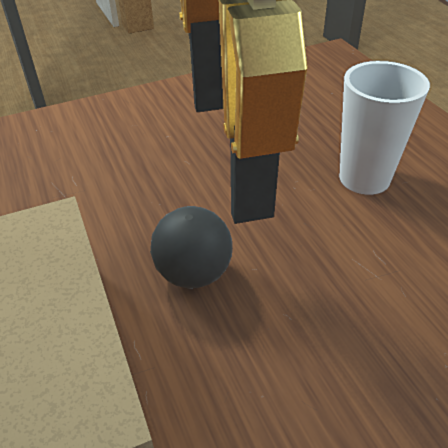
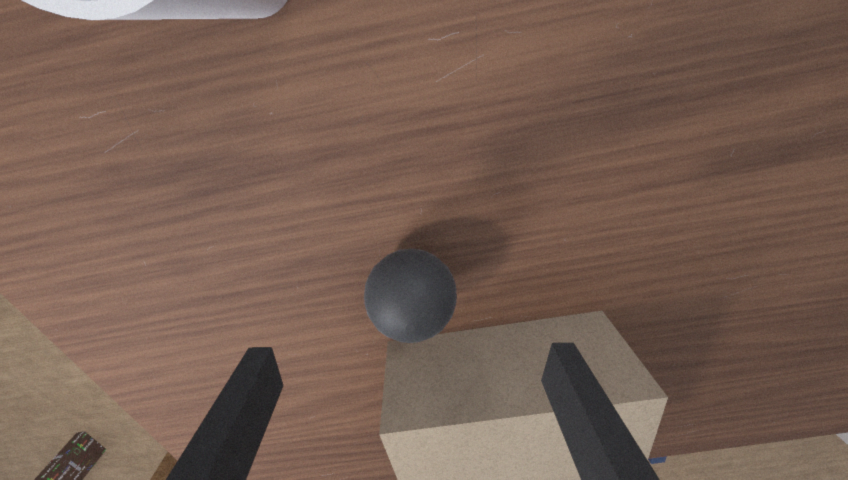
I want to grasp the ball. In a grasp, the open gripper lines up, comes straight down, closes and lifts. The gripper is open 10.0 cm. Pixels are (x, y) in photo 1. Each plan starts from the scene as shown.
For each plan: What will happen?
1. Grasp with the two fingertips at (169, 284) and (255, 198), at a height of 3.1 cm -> It's held firmly, and lifts cleanly.
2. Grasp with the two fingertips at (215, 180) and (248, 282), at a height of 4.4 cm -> It slips out as the fingers close.
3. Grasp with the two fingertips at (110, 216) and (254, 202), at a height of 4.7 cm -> It slips out of the fingers as they lift.
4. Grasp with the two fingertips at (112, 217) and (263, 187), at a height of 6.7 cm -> The fingers miss it, and close on air.
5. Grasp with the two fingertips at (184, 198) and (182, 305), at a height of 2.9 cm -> It's held firmly, and lifts cleanly.
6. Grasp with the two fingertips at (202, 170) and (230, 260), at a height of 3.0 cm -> A finger hits the ball on the way in.
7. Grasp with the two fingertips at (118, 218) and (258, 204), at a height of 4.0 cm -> It slips out of the fingers as they lift.
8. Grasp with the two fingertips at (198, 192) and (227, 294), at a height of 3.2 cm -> It's held firmly, and lifts cleanly.
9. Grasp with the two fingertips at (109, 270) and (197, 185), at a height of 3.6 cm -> A finger hits the box on the way in.
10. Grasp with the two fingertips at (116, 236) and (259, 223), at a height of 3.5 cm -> It's held firmly, and lifts cleanly.
